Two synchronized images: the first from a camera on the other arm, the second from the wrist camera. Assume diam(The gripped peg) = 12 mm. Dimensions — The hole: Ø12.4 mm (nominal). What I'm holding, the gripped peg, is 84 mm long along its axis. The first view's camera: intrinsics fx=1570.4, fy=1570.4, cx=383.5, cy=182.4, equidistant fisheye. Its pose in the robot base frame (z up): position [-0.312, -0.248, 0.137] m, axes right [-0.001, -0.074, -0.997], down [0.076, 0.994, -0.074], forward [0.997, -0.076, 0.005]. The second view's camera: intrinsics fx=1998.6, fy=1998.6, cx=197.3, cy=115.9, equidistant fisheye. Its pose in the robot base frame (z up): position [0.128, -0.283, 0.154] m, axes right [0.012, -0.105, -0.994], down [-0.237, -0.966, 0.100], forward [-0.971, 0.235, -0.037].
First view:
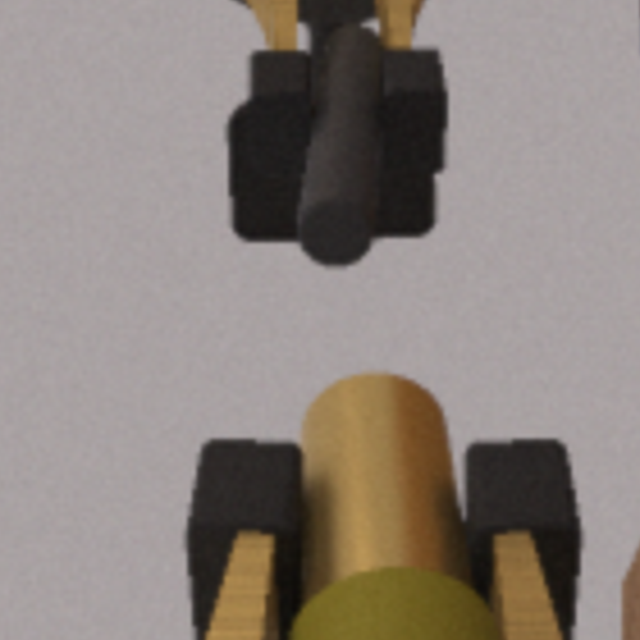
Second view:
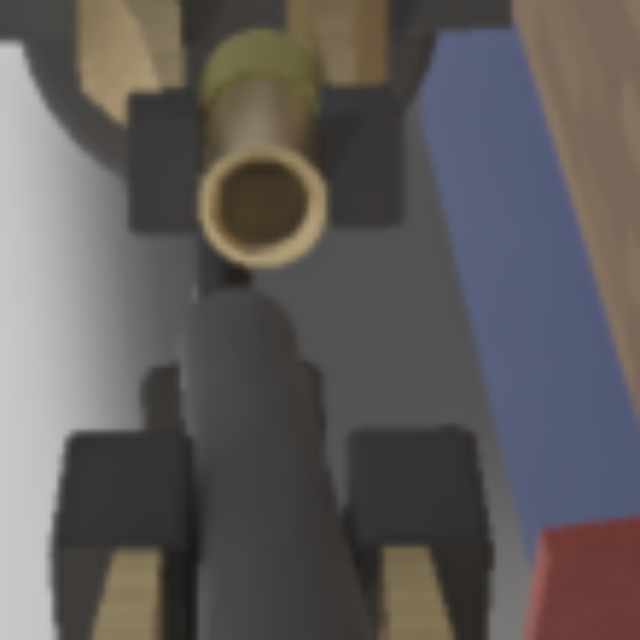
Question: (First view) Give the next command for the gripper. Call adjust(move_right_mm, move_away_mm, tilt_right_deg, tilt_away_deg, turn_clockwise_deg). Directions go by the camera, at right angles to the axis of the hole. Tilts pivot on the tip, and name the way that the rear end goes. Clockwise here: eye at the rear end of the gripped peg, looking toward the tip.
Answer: adjust(3.0, -6.0, -4, 0, 0)
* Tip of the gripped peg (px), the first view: (335, 235)
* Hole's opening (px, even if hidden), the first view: (373, 435)
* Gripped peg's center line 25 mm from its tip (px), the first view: (342, 169)
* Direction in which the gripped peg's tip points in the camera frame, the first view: [-0.02, 0.42, -0.91]
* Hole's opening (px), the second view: (262, 205)
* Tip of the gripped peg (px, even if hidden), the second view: (236, 340)
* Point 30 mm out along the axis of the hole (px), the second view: (263, 281)
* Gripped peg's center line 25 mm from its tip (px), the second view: (254, 442)
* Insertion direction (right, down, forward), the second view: [0.03, -0.26, 0.97]
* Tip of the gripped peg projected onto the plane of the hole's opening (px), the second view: (242, 161)
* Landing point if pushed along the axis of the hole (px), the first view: (351, 479)
